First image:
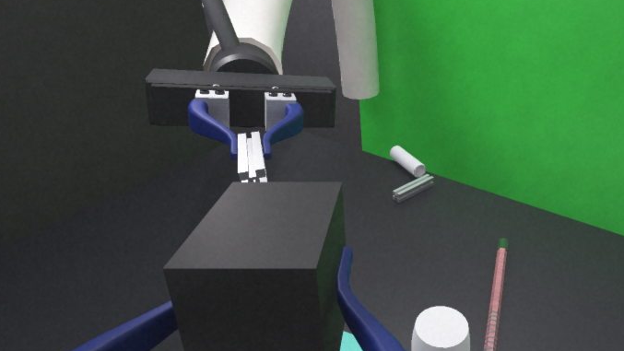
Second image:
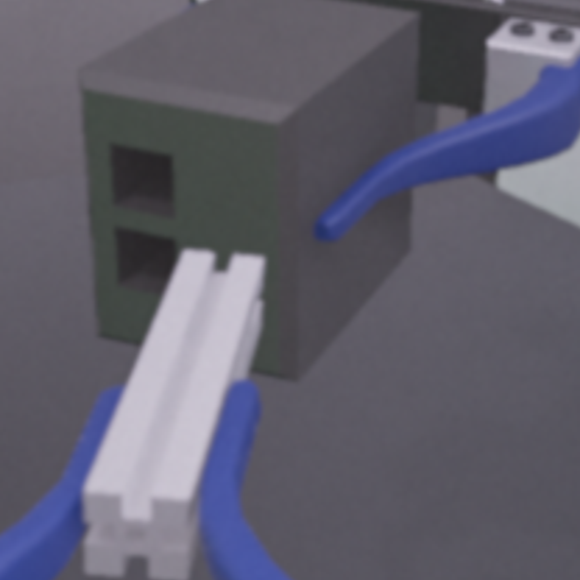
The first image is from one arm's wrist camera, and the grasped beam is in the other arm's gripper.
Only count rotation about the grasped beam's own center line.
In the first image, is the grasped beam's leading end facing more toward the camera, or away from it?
toward

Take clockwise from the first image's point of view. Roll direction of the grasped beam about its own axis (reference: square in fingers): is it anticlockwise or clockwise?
anticlockwise

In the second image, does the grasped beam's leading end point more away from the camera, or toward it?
away
